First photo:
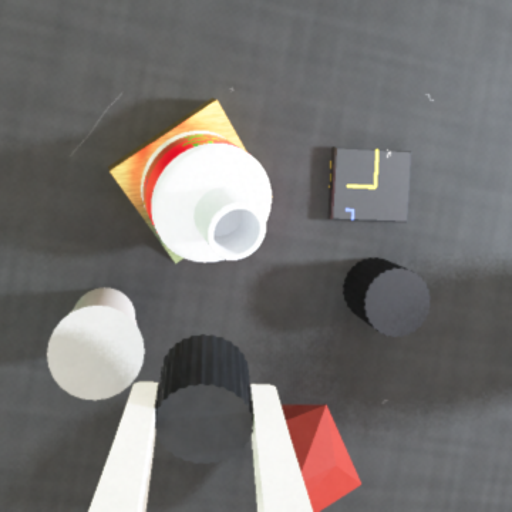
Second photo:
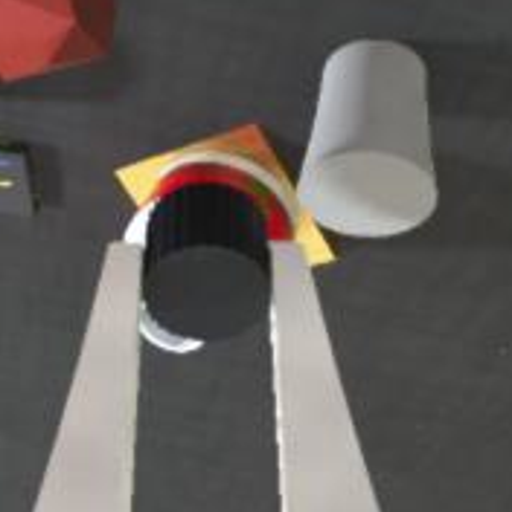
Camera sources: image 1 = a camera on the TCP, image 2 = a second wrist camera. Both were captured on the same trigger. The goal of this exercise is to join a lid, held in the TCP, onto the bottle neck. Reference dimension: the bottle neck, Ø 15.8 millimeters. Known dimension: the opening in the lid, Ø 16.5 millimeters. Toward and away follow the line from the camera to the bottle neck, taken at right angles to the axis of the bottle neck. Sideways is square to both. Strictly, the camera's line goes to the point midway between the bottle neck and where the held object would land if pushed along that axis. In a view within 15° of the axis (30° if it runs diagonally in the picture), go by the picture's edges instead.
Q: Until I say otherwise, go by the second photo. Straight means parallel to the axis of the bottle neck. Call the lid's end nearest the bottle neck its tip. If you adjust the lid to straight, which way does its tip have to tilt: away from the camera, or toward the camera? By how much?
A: Toward the camera, 7 degrees
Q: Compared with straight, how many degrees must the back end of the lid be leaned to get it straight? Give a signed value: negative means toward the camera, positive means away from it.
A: +7°
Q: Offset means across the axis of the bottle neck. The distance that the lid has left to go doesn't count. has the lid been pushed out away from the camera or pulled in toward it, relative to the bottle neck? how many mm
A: pulled in toward the camera, 36 mm
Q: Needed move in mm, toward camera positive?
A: -36 mm
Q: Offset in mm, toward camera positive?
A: 36 mm
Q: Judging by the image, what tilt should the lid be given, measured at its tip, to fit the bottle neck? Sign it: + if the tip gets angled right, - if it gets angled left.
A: 16°
